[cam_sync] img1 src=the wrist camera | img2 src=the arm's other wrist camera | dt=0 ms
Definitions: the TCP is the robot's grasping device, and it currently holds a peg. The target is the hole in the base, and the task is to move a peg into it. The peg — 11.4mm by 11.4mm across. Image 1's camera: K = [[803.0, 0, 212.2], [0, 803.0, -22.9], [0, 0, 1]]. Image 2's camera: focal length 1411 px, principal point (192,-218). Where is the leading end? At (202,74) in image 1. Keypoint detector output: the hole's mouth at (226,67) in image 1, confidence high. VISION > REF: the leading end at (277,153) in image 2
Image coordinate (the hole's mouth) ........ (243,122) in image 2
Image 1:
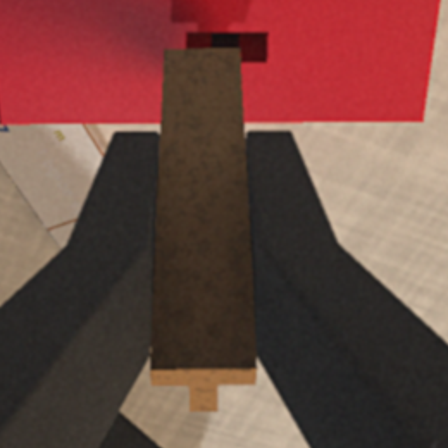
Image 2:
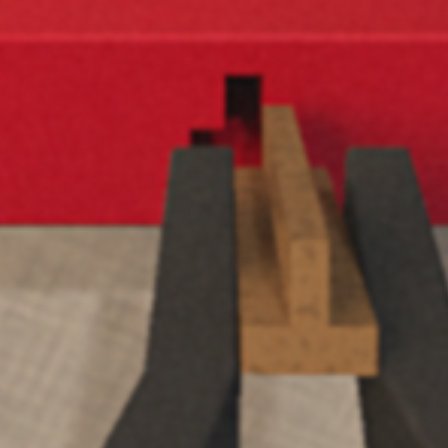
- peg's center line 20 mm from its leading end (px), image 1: (202,185)

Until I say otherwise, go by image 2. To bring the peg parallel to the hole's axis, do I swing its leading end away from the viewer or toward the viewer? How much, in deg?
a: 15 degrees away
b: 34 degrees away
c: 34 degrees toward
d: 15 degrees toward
d

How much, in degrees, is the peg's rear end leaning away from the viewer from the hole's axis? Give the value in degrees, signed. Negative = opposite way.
-15

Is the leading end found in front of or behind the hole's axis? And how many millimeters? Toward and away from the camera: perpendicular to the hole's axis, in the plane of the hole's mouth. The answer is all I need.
1.9 mm behind

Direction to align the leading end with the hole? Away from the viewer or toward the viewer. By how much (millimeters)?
1.9 mm toward
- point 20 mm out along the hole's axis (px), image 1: (230,146)
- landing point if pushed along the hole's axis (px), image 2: (275,134)
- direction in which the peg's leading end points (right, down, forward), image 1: [-0.01, -0.66, 0.75]

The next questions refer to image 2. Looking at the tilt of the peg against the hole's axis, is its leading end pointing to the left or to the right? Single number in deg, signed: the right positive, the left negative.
-1

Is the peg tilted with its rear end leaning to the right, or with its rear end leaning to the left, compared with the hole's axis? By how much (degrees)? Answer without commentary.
1 degree right
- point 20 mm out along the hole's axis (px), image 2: (249,218)
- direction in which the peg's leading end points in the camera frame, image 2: [0.00, -0.02, 1.00]
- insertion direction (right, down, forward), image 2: [0.00, -0.28, 0.96]
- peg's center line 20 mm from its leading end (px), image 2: (288,207)
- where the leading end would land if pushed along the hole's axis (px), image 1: (202,59)
